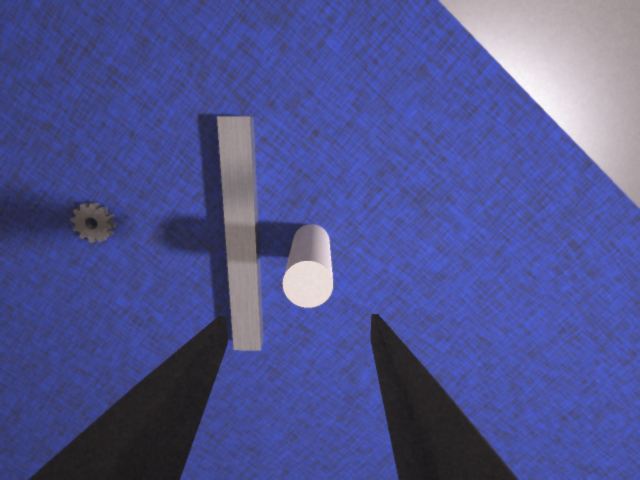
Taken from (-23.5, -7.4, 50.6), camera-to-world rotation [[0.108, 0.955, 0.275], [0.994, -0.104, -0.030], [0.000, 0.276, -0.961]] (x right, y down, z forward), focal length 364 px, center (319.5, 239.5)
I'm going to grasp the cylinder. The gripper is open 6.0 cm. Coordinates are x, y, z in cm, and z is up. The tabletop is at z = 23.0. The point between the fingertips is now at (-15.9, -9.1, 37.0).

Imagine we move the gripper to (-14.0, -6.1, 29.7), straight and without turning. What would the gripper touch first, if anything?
The cylinder

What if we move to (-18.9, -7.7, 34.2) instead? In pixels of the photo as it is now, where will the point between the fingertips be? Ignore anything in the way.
(324, 238)

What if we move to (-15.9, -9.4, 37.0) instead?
(292, 328)

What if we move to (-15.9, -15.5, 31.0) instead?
(196, 286)
